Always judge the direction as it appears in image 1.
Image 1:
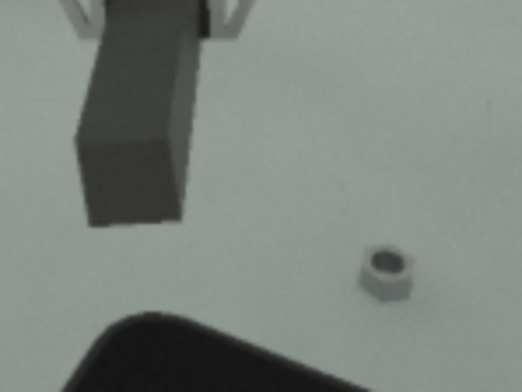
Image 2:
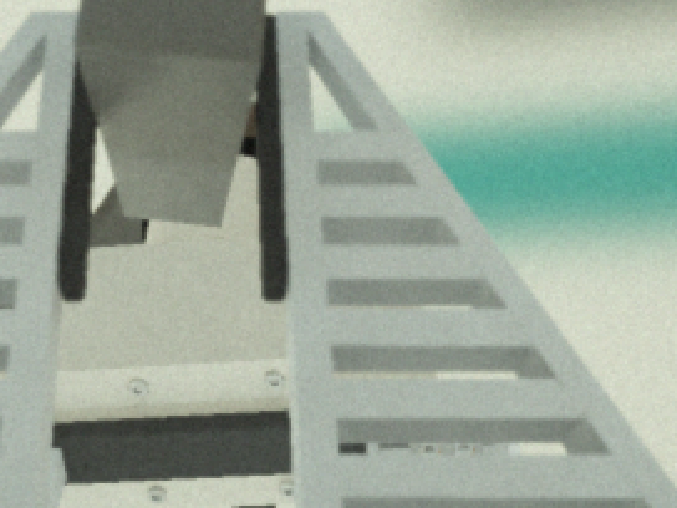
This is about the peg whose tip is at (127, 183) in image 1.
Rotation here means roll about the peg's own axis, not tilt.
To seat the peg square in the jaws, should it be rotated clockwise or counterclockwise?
Clockwise
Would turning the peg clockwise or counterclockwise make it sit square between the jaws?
Clockwise
